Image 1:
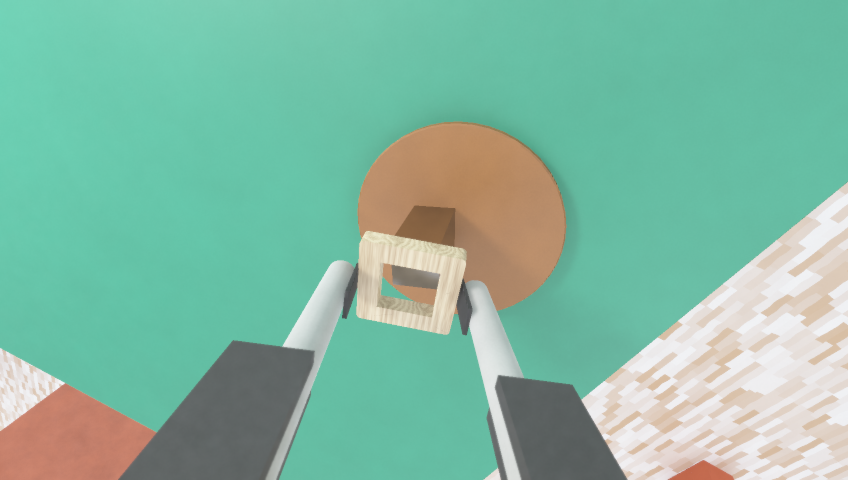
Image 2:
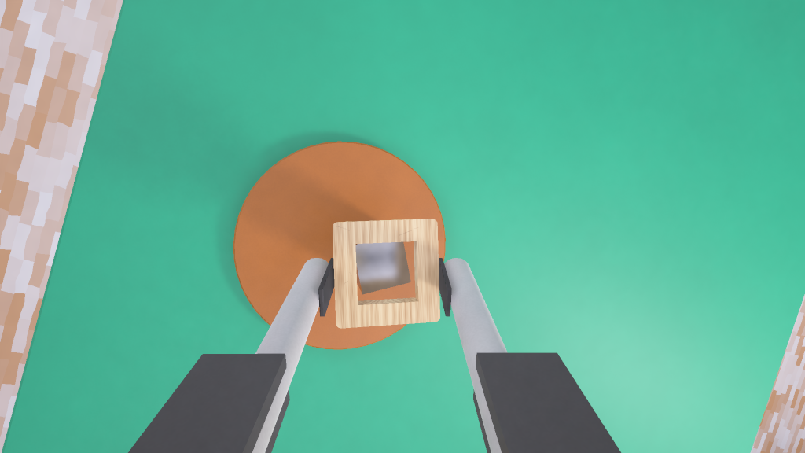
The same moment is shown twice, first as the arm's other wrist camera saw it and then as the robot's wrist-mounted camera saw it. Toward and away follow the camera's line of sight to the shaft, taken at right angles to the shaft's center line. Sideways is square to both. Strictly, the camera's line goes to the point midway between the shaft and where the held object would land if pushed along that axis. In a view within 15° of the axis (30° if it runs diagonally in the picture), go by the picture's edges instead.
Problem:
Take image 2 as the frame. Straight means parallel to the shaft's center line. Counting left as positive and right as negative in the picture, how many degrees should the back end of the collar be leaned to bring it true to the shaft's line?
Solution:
-6.1°

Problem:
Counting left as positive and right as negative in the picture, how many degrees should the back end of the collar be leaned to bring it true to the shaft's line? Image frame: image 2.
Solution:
-6.1°

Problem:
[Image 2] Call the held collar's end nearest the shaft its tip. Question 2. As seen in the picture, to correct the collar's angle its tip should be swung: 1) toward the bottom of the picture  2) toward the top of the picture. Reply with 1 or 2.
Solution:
2

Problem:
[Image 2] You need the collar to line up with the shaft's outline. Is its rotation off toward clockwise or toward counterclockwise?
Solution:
It's off toward clockwise.

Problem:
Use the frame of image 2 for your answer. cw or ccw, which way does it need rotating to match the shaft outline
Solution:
ccw

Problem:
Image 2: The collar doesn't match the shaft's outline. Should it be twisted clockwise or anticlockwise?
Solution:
anticlockwise
